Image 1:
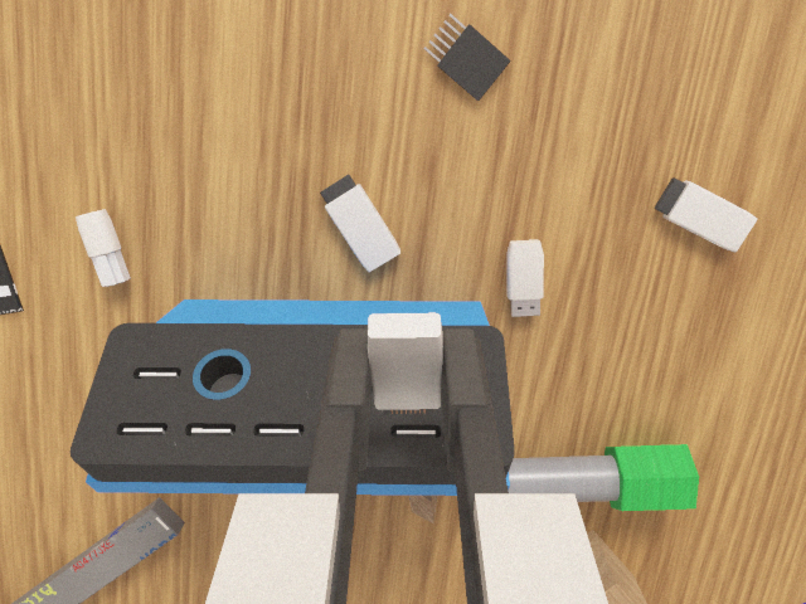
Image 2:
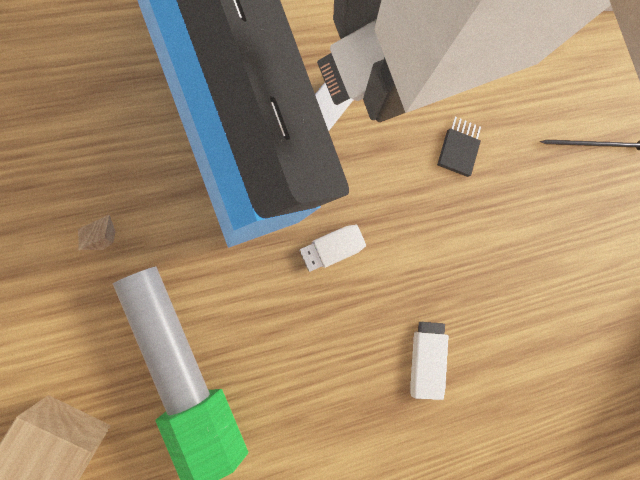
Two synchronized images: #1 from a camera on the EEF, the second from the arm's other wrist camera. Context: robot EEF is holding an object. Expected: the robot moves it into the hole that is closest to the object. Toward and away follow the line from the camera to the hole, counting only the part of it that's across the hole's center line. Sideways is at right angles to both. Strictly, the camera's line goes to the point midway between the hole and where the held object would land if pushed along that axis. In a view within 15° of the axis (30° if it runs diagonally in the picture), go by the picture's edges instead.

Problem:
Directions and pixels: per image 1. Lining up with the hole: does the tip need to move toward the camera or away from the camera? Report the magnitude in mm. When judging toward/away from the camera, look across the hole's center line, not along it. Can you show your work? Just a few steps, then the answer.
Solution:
Image 1: tip at [408, 408], hole at [416, 431]
Image 2: tip at [326, 83], hole at [279, 118]
Let g be the gap along the axis, d the offset away from image 1's camera, and s the offset to the right in image 1
s ≈ -2.6 mm
In image 1 it looks 6.8 mm out along the axis: 0.41 g + 0.91 d + 0.01 s = 6.8
In image 2 it looks 19.9 mm out along the axis: 0.91 g + 0.39 d - 0.12 s = 19.9
Solving: g = 22.7 mm, d = -2.7 mm
So: 2.7 mm away

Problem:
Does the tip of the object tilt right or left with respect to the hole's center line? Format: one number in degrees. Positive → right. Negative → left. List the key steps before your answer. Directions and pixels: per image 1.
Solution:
Tip at [408, 408]
30 mm back along its center line: [405, 355]
If it were straight, that would be at [408, 359]
The difference has a component of 3.0 px left
At about 3.68 px/mm, that's 3.0 / 3.68 = 0.8 mm
Its rear end leans asin(0.8 / 30) = 2° that way, so its tip points right
So: +2

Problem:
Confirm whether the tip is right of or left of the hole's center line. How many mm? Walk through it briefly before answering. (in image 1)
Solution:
Tip at [408, 408], hole at [416, 431]
Gap along the axis ≈ 22.6 mm
Pushed straight in, it lands at [408, 438]
Its miss has a component of 7.5 px left
Scale that way ≈ 2.95 px/mm
Offset = 7.5 / 2.95 = 2.5 mm
So: 2.5 mm left

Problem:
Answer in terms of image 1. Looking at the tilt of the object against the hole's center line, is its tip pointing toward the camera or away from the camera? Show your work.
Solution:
Tip at [408, 408]
30 mm back along its center line: [405, 355]
If it were straight, that would be at [408, 359]
The difference has a component of 3.4 px away from the camera
At about 3.19 px/mm, that's 3.4 / 3.19 = 1.1 mm
Its rear end leans asin(1.1 / 30) = 2° that way, so its tip points toward the camera
So: Toward
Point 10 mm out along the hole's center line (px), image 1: [416, 418]
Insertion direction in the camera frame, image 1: [0.00, 0.59, 0.81]
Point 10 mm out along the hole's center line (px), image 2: [302, 106]
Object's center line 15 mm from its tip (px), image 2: [365, 62]
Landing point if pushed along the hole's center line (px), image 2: [274, 110]
